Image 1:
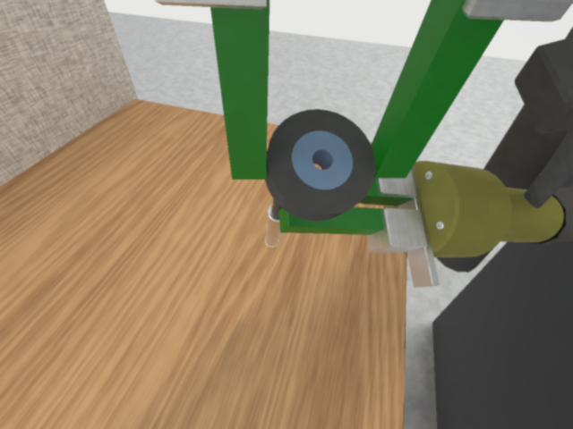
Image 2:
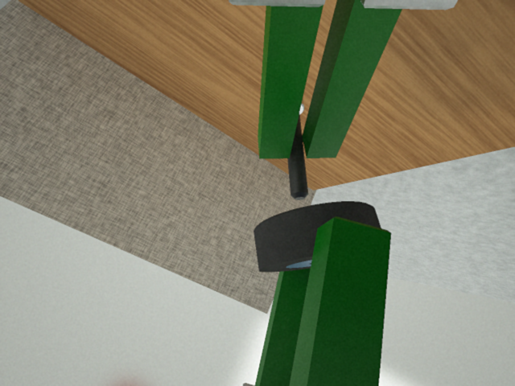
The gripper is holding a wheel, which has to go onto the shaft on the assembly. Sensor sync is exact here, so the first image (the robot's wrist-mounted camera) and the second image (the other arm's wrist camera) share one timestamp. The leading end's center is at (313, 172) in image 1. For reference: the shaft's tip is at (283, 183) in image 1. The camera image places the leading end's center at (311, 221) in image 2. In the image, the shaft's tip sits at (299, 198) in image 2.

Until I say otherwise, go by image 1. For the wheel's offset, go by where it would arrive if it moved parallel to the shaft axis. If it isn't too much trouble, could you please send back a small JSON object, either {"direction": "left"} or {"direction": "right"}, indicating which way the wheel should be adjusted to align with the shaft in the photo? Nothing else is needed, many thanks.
{"direction": "left"}
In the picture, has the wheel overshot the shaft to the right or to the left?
It has overshot to the right.
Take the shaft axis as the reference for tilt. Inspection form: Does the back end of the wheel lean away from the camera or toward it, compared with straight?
The back end leans 4° toward the camera.
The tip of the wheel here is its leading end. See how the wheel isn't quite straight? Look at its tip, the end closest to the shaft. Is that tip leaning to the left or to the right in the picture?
Left
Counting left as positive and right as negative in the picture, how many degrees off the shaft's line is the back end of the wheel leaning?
-5°
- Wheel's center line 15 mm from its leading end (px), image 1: (322, 159)
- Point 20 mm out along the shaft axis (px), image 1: (287, 164)
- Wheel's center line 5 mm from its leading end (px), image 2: (314, 234)
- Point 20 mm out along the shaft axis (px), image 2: (304, 243)
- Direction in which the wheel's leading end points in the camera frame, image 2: [-0.13, -0.92, 0.38]
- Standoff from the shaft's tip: 13.4 mm
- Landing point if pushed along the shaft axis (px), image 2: (308, 189)
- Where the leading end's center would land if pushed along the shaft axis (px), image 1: (308, 183)
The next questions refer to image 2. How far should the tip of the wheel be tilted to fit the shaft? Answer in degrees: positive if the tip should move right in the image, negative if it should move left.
+6°
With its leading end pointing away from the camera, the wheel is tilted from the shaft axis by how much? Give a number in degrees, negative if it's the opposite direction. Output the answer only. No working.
2
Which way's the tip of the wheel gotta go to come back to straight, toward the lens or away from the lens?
Toward
